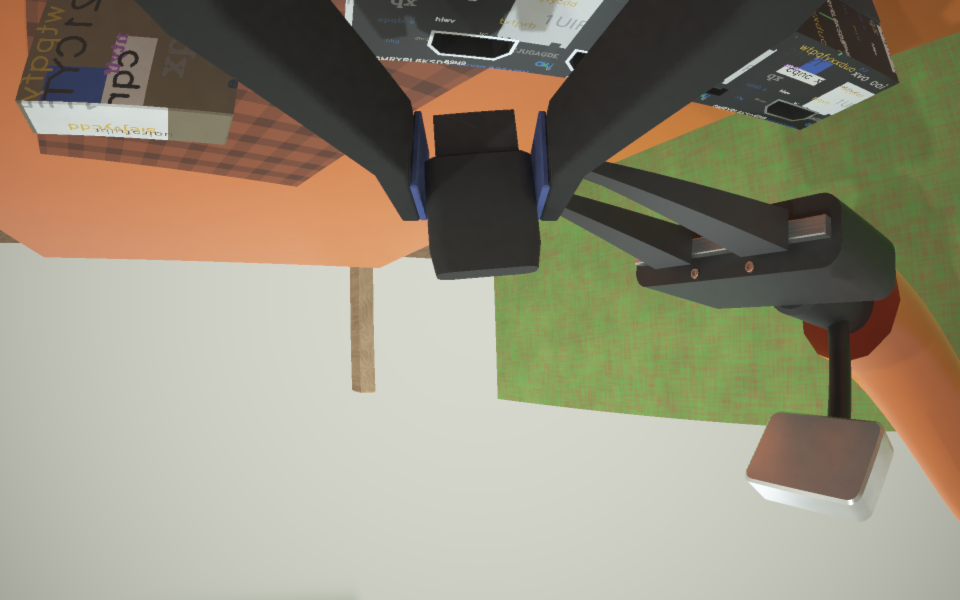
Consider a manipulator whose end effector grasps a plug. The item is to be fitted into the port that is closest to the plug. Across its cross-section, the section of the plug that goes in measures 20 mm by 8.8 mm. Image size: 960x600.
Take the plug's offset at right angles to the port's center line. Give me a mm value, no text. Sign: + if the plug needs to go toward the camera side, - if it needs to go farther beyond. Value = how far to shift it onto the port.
6
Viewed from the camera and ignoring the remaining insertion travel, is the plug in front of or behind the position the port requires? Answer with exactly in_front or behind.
behind
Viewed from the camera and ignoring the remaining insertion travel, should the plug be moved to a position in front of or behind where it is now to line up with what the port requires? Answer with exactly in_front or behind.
in_front
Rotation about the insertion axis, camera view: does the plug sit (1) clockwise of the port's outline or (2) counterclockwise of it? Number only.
2
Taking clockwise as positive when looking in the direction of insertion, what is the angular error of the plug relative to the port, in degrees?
-14°
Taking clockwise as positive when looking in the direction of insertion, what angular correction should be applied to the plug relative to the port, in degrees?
14°
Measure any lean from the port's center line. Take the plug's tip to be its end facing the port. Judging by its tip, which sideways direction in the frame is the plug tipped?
Left
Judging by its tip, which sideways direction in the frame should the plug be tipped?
Right
